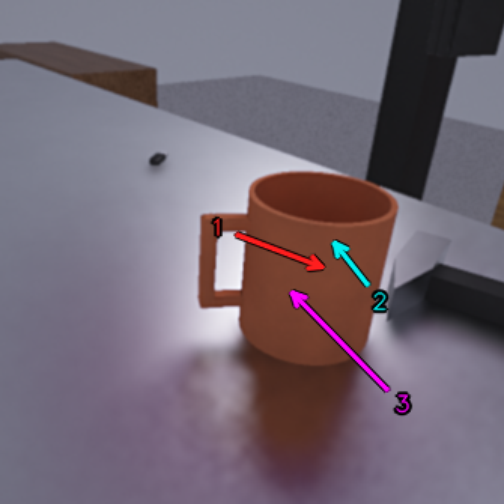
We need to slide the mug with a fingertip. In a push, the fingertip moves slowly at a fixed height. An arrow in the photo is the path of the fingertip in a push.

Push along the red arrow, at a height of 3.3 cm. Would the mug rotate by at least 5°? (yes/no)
yes
